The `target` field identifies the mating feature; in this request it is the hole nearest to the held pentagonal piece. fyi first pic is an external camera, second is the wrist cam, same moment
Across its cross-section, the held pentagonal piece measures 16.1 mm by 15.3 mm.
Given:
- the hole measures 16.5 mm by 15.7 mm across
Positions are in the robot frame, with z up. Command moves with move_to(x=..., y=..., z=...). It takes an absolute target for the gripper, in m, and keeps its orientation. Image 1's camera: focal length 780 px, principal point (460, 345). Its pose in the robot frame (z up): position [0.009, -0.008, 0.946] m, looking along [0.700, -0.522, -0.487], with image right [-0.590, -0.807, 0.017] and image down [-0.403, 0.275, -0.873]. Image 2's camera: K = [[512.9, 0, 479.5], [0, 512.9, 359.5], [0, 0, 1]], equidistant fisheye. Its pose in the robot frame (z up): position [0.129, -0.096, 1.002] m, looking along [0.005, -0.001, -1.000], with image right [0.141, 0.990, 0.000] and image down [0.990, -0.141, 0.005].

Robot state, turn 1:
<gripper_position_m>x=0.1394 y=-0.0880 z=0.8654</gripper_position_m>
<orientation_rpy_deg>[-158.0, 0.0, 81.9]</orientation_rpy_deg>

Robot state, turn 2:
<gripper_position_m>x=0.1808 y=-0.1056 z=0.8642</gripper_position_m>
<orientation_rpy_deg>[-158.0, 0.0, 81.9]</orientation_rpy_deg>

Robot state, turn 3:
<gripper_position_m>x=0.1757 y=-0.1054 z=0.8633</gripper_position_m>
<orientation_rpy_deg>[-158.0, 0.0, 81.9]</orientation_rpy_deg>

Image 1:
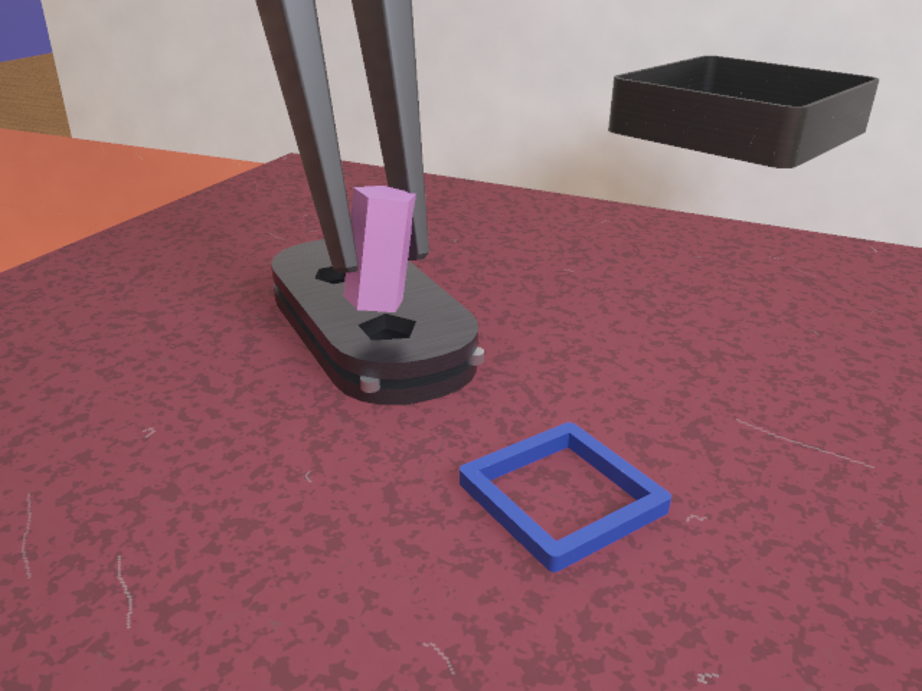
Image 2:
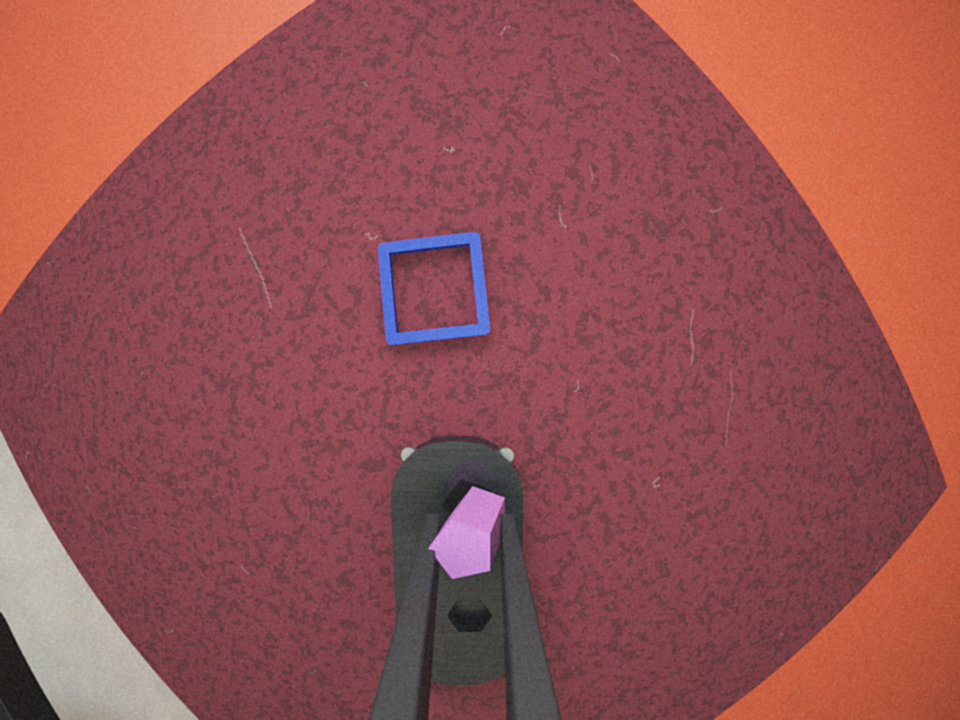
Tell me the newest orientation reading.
[-158.0, 0.0, 81.9]
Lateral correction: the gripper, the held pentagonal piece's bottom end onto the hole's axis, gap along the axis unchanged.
move_to(x=0.1753, y=-0.1093, z=0.8633)
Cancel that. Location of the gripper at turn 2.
x=0.1808 y=-0.1056 z=0.8642
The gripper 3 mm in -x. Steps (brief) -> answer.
Now at x=0.1757 y=-0.1054 z=0.8633
Move by x=-0.0030 y=0.0000 z=0.0000
x: 0.1757 - 0.0030 = 0.1727
y: -0.1054 + 0.0000 = -0.1054
z: 0.8633 + 0.0000 = 0.8633
Answer: move_to(x=0.1727, y=-0.1054, z=0.8633)
